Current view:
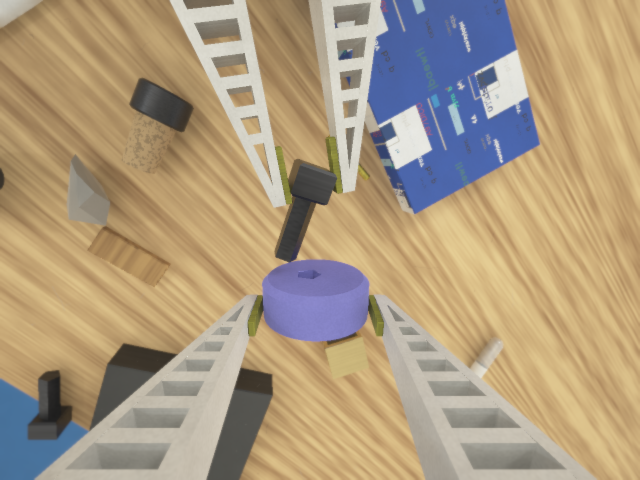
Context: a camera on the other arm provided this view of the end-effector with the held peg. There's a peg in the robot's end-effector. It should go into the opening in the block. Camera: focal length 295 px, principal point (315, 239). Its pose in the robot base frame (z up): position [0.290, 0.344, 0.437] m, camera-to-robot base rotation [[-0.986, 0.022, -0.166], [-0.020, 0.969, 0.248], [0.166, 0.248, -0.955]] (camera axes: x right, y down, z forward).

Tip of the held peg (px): (284, 256)
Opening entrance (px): (309, 274)
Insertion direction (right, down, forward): [0.00, 0.96, 0.27]

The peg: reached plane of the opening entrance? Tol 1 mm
No
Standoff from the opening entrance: 7.5 mm
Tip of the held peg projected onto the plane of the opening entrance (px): (284, 273)
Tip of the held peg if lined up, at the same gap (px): (308, 256)
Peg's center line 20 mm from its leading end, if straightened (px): (282, 207)

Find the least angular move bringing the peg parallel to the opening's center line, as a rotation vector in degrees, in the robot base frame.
[6, 0, 19]

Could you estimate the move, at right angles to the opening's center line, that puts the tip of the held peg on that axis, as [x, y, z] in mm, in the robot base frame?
[-9.7, -0.2, 1.8]

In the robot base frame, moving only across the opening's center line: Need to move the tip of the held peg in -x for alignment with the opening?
Yes

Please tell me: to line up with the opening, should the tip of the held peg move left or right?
Right

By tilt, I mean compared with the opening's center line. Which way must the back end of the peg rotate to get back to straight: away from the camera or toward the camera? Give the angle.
Away from the camera, 4°

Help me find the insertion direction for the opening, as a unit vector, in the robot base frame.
[-0.02, 1.00, -0.02]

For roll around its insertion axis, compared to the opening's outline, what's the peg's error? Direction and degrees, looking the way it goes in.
Counterclockwise 13°

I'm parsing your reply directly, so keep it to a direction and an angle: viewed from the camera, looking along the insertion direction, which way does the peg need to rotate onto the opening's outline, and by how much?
clockwise 13°

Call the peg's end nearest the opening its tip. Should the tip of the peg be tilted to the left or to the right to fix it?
The tip should be tilted to the right.

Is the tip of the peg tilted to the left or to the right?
The tip is tilted to the left.
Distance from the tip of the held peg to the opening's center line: 9.8 mm
